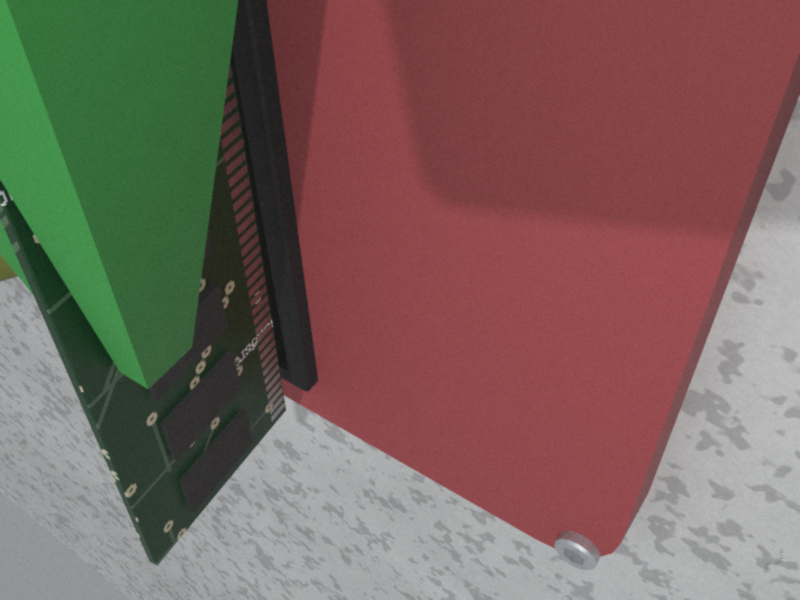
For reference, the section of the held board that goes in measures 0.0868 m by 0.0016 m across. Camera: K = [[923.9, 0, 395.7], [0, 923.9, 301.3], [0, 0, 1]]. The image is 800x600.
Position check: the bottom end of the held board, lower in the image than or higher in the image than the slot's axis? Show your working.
Leading end at (251,214), slot at (247,166)
Gap along the axis ≈ 2.3 mm
Pushed straight in, it lands at (262,204)
Its miss has a component of 38.7 px down in the image
Scale that way ≈ 7.75 px/mm
Offset = 38.7 / 7.75 = 5.0 mm
Answer: lower
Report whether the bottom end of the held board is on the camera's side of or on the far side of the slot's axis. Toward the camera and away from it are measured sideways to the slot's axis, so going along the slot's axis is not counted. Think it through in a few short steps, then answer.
Leading end at (251,214), slot at (247,166)
Gap along the axis ≈ 2.3 mm
Pushed straight in, it lands at (262,204)
Its miss has a component of 13.8 px away from the camera
Scale that way ≈ 3.97 px/mm
Offset = 13.8 / 3.97 = 3.5 mm
Answer: far side
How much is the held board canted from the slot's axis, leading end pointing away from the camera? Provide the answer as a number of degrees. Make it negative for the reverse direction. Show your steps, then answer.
Leading end at (251,214)
30 mm back along its center line: (92,368)
If it were straight, that would be at (84,367)
The difference has a component of 4.1 px towards the camera
At about 2.67 px/mm, that's 4.1 / 2.67 = 1.5 mm
Its tail end leans asin(1.5 / 30) = 3° that way, so its leading end points away from the camera
Answer: 3
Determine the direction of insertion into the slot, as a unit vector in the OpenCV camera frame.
[0.56, -0.63, 0.54]
